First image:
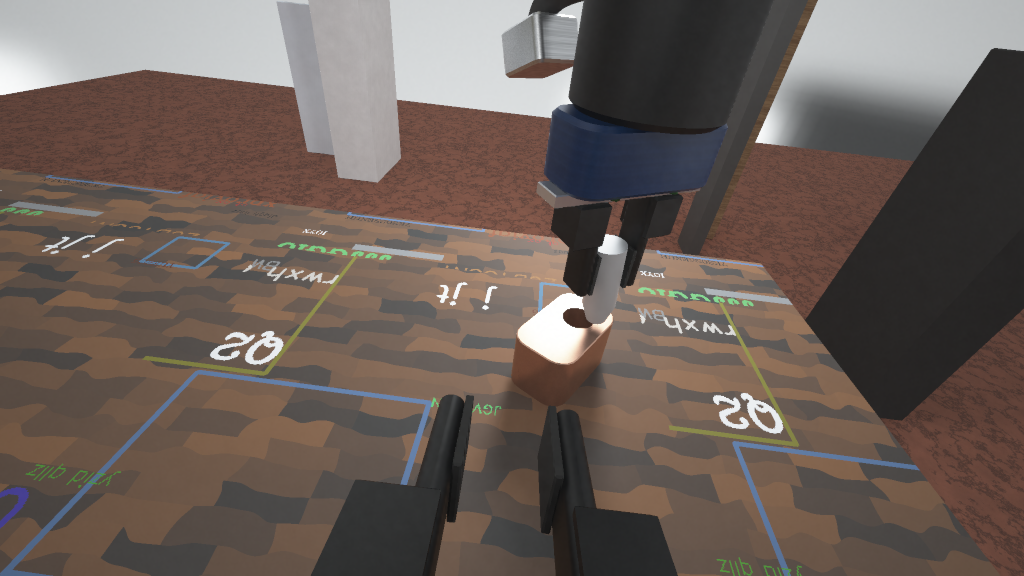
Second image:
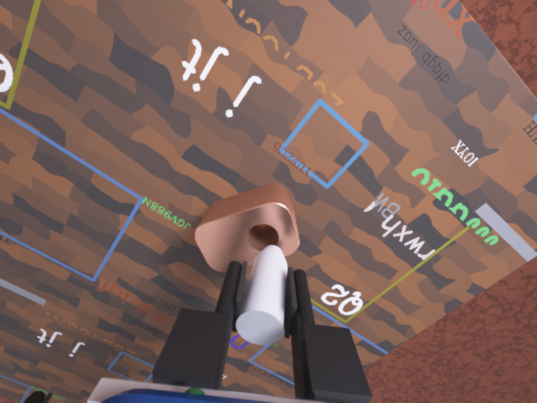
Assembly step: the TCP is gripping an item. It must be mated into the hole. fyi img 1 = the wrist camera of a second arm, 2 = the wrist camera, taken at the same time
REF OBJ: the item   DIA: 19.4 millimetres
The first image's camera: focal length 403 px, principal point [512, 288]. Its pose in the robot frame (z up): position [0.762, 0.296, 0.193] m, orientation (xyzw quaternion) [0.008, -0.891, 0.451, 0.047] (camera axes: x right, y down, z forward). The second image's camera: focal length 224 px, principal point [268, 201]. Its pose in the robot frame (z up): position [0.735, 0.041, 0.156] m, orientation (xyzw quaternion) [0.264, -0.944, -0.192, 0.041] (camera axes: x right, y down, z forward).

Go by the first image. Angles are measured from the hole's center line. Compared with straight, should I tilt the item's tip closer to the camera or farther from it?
Closer to the camera.
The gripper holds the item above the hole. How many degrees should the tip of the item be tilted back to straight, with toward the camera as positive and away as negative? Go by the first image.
+3.8°
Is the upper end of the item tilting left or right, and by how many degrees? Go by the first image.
Left, 4.0 degrees
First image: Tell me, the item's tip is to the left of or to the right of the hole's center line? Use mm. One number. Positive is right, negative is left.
10.1
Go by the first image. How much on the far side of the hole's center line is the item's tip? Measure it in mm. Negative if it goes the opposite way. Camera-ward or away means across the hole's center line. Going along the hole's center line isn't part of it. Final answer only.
-0.6
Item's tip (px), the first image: [595, 317]
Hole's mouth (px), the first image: [578, 317]
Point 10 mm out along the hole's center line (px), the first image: [581, 305]
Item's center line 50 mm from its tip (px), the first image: [608, 247]
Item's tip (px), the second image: [272, 253]
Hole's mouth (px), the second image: [263, 238]
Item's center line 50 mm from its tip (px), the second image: [259, 324]
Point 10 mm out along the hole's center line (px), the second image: [262, 247]
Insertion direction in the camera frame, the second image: [0.02, -0.38, 0.92]
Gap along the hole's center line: 4.5 mm
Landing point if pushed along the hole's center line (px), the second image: [272, 249]
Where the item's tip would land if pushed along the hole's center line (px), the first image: [594, 322]
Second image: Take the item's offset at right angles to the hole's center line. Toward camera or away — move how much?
7.9 mm toward the camera.
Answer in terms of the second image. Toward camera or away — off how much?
7.9 mm away from the camera.
